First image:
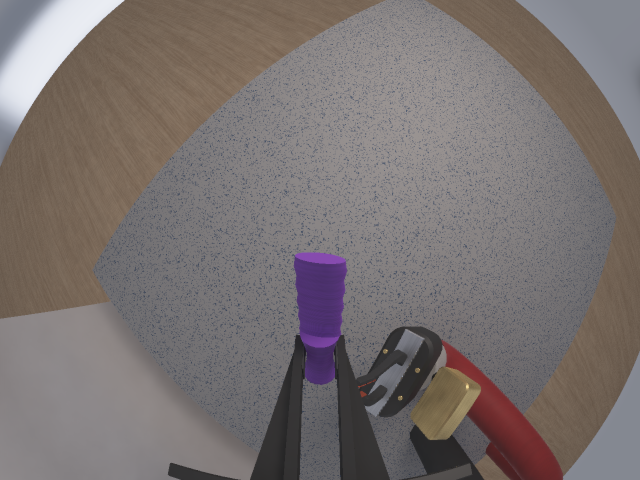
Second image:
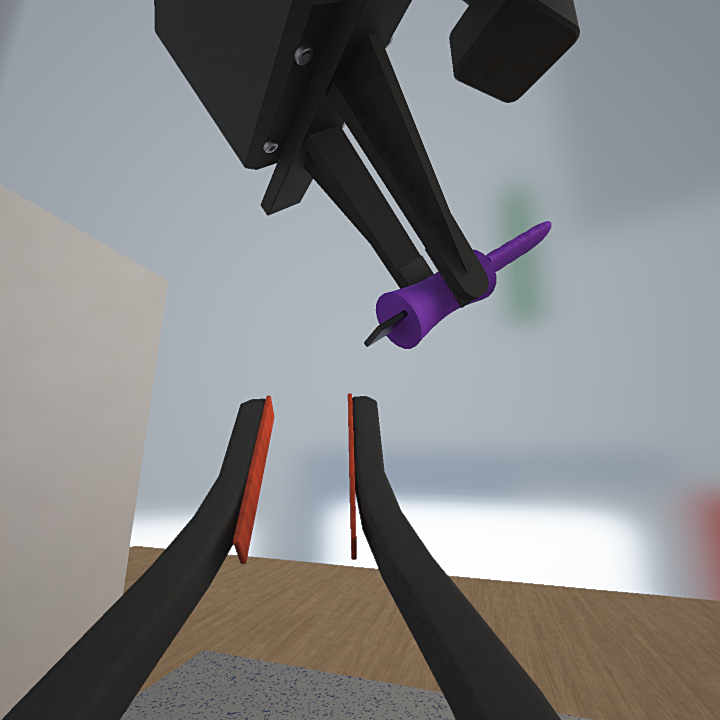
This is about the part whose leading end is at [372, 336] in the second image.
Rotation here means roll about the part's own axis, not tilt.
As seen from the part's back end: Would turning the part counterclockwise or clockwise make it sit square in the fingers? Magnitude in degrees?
Counterclockwise, 11°

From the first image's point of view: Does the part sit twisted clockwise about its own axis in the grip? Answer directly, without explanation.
Yes

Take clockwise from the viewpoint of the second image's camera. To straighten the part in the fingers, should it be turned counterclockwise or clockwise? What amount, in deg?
Clockwise, 11°
